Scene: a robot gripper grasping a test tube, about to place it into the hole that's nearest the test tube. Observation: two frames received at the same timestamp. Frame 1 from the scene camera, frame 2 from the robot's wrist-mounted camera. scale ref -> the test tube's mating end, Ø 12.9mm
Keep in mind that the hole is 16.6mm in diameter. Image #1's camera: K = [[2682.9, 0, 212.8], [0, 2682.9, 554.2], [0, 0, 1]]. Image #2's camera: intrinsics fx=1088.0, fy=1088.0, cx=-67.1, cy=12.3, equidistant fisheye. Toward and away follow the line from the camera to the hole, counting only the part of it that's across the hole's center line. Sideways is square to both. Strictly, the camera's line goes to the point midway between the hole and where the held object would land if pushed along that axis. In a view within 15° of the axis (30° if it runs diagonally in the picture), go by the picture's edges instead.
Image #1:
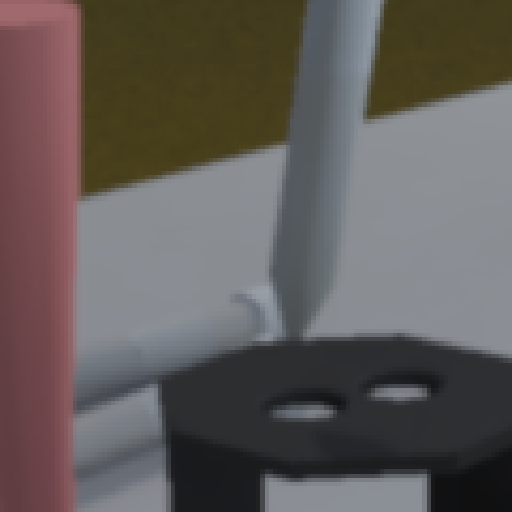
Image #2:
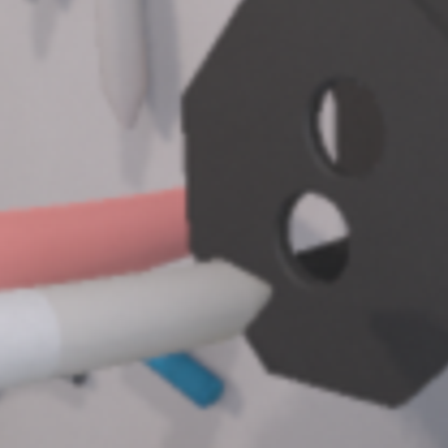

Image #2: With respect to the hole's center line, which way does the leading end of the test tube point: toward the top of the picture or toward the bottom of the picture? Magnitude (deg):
4° down

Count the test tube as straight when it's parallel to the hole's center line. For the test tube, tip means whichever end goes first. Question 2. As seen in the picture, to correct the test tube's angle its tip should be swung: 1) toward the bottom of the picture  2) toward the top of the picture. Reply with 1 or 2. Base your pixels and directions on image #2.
2

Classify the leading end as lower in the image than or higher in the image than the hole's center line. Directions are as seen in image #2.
lower

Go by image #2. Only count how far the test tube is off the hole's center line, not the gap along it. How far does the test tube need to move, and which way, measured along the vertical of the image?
6 mm toward the top

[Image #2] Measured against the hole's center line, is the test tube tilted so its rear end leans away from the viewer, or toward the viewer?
toward

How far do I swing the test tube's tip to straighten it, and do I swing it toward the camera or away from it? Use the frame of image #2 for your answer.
9°, toward the camera
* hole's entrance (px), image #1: (302,402)
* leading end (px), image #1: (293,337)
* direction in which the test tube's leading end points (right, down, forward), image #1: [-0.14, 0.93, 0.35]
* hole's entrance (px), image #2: (310,241)
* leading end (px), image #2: (263,292)
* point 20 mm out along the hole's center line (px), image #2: (230,266)
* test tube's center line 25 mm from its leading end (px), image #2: (162,312)
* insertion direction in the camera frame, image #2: [0.87, -0.07, 0.49]
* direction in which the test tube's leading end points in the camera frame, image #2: [0.81, 0.06, 0.58]
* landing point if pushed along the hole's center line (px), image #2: (320,272)
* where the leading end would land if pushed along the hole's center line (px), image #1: (295,411)

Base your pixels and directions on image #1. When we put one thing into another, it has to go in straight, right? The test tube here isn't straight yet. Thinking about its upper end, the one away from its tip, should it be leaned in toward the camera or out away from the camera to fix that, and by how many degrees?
In toward the camera, 2 degrees.

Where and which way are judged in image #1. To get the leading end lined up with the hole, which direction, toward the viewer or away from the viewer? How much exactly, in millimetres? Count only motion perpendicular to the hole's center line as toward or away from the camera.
6 mm away

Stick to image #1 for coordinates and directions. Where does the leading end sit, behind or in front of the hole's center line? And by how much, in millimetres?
6 mm in front
